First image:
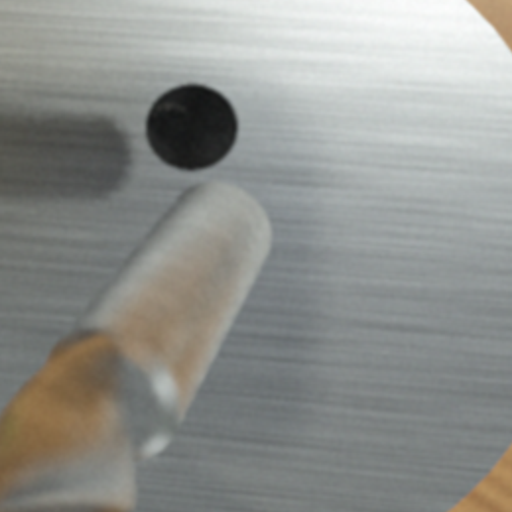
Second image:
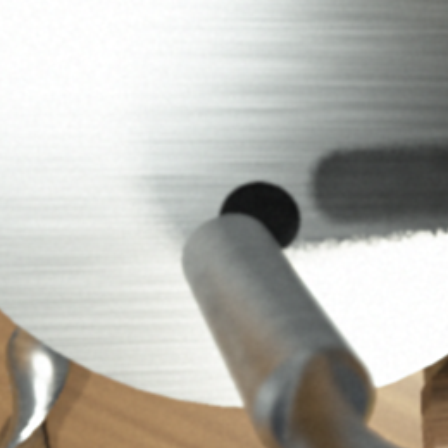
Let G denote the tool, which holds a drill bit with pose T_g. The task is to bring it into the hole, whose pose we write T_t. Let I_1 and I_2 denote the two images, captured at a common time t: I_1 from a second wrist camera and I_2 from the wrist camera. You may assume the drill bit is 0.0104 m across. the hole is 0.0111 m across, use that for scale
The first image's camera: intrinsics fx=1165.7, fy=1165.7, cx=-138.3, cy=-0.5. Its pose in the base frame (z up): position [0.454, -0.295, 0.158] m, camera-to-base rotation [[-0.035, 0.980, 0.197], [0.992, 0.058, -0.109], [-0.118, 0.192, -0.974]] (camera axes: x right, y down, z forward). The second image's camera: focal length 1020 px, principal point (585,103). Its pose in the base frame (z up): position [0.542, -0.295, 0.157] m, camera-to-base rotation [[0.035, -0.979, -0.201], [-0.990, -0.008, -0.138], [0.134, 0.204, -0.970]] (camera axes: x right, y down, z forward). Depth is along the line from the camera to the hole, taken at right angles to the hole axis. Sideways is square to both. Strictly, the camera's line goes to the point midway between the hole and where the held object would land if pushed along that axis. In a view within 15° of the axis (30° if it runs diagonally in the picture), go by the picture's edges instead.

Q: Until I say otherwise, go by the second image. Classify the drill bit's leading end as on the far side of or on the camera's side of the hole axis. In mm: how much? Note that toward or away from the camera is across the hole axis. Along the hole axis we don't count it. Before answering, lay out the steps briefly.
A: The second image: leading end at (226,254), hole at (260,219)
The first image: leading end at (220,227), hole at (191,127)
Let g be the gap along the axis, d the offset away from the second image's camera, and s the offset to the right in the second image
s ≈ -1.4 mm
In the second image it looks 5.2 mm out along the axis: 0.35 g + 0.94 d + 0.01 s = 5.2
In the first image it looks 10.4 mm out along the axis: 0.33 g - 0.46 d - 0.82 s = 10.4
Solving: g = 23.5 mm, d = -3.2 mm
Answer: Camera's side, 3.2 mm
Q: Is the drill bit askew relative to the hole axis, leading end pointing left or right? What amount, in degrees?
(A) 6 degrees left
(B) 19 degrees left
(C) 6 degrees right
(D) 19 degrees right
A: B
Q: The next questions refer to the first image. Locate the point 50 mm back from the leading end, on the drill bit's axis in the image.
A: (60,468)
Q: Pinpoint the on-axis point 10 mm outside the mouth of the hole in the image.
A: (205,153)
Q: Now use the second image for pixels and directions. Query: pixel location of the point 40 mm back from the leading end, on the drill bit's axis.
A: (320,409)
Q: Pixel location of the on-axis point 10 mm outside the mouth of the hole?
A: (246,243)
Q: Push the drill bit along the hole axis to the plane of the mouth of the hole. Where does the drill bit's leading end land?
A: (262,195)
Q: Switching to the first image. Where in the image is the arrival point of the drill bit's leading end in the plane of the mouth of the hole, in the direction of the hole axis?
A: (186,154)
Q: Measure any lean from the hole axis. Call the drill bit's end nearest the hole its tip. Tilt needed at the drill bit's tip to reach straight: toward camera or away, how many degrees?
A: Toward, 12°
